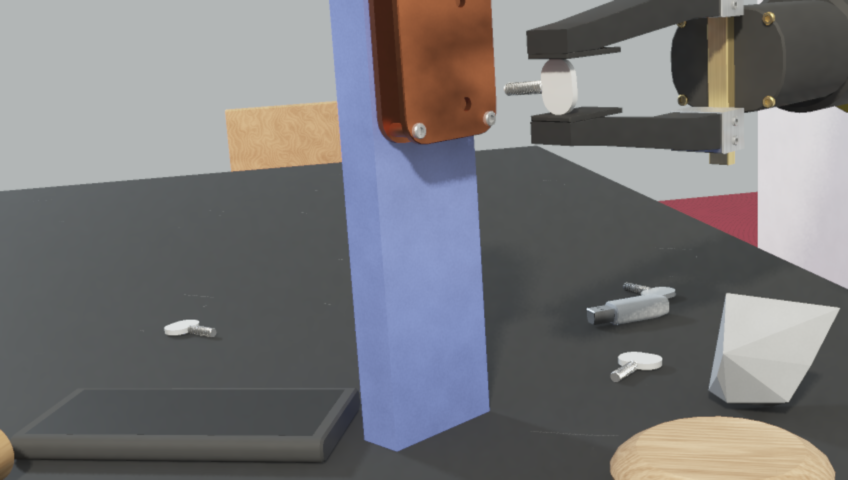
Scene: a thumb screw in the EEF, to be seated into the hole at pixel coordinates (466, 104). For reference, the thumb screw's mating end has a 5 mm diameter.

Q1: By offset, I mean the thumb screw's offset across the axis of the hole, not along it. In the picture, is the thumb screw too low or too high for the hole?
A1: It's too high in the picture.

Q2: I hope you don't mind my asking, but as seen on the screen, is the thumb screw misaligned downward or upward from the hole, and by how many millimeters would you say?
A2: Upward, 5.8 mm

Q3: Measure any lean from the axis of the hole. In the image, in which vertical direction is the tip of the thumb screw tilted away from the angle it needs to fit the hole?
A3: Down

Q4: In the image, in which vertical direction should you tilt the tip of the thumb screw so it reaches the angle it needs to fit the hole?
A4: Up

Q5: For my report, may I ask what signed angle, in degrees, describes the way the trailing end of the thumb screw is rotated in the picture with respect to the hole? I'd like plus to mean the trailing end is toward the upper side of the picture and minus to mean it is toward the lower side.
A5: +3°

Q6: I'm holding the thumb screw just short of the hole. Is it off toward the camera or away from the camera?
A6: It's off away from the camera.

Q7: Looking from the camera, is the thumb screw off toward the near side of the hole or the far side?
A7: Far side

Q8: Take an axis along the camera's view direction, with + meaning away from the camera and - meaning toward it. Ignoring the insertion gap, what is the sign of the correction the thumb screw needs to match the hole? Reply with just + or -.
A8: -
